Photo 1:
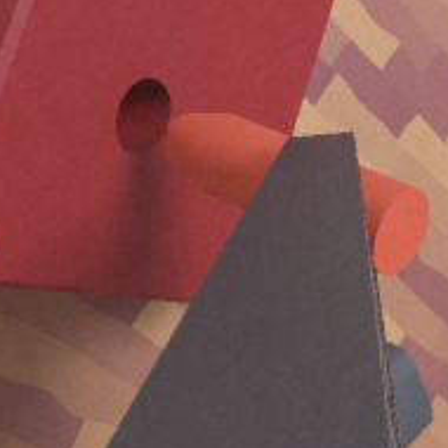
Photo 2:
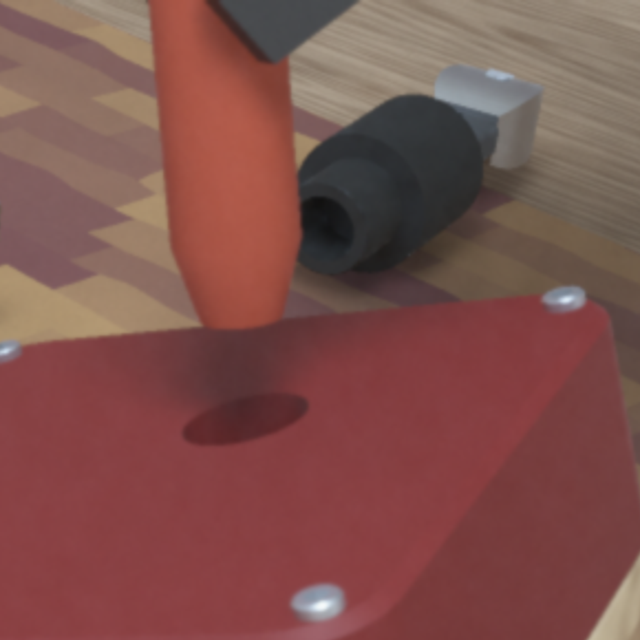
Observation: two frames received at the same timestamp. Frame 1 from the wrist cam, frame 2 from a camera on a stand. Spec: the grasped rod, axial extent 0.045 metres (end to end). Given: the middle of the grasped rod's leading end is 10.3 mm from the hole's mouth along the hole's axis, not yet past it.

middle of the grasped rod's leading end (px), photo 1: [184, 138]
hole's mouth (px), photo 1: [144, 116]
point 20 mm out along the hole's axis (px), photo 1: [240, 141]
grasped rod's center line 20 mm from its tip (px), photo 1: [273, 176]
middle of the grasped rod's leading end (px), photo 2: [241, 318]
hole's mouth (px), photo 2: [245, 419]
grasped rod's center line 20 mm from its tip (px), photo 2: [225, 121]
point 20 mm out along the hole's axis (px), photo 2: [200, 235]
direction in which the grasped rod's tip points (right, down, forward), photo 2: [0.11, 0.93, 0.36]
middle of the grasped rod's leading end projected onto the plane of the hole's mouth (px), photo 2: [263, 411]
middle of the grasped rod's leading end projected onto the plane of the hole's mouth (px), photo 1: [135, 125]
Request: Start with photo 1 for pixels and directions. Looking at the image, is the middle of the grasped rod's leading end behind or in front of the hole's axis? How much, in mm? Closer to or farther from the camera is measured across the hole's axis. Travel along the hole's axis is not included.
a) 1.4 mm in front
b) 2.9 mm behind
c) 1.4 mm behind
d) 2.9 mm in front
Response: a
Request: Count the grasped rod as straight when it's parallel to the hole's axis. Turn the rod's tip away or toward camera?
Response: toward
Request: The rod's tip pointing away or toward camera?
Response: away
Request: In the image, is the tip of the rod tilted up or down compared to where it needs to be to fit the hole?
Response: up
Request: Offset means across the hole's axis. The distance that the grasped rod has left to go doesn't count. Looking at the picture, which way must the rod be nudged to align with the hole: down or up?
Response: Up
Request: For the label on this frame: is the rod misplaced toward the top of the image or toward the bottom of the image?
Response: Bottom
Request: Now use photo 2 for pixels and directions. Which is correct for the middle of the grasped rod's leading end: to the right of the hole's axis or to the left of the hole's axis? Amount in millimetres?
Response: 2.1 mm right
